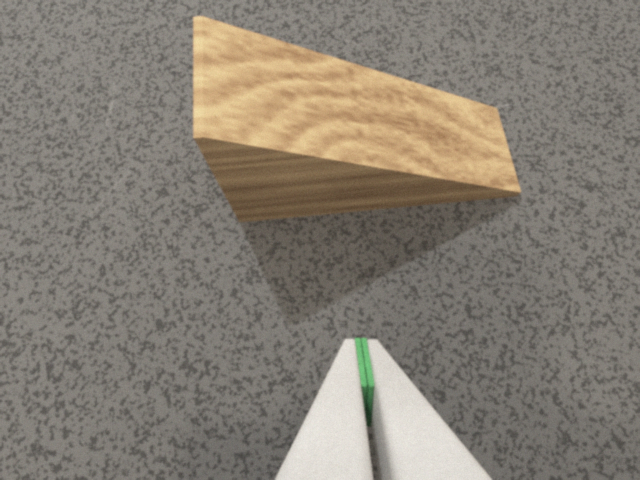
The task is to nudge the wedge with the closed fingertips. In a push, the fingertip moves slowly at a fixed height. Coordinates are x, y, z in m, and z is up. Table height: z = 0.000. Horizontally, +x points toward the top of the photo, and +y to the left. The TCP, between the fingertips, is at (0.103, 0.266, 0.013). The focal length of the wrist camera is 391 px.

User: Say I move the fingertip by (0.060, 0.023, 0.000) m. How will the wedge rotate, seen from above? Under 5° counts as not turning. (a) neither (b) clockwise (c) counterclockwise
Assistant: b

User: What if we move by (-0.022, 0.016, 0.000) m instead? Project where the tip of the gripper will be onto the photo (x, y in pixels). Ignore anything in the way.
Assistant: (293, 458)

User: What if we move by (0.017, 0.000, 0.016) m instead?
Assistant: (366, 273)

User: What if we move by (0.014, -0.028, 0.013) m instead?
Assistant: (484, 290)
